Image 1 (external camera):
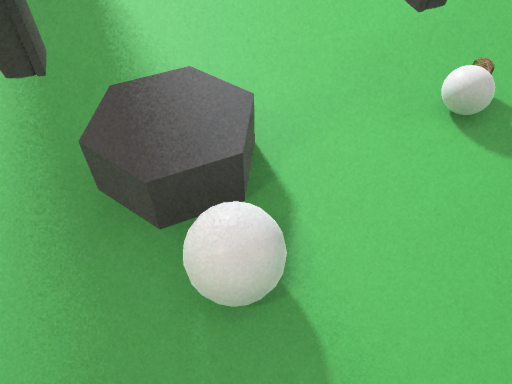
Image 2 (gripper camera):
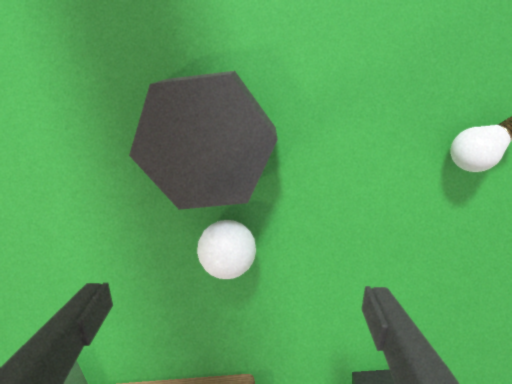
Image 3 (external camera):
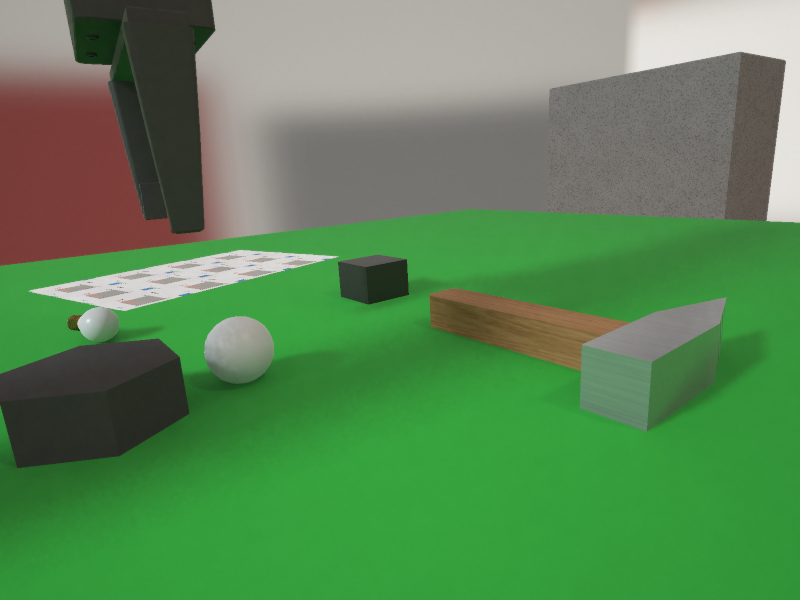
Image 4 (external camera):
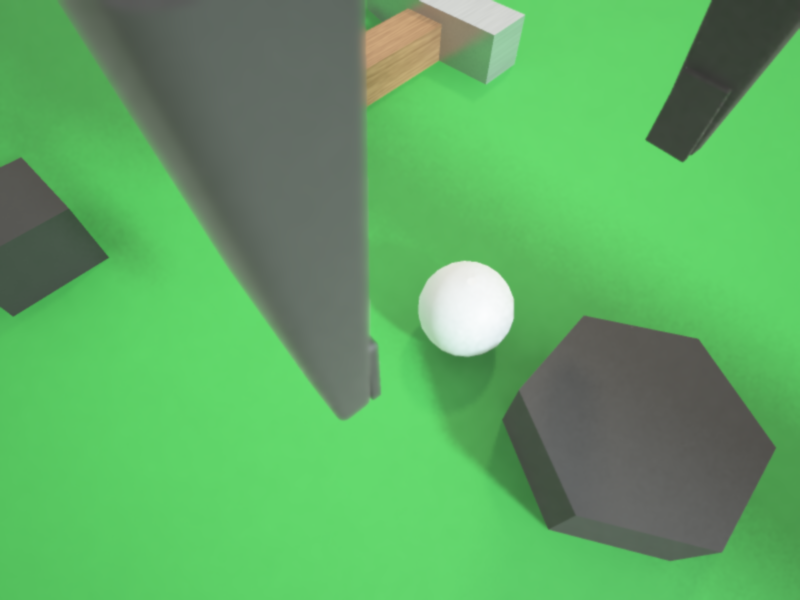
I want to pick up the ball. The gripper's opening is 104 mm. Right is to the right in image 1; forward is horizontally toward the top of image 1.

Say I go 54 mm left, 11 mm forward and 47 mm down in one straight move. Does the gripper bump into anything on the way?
No.
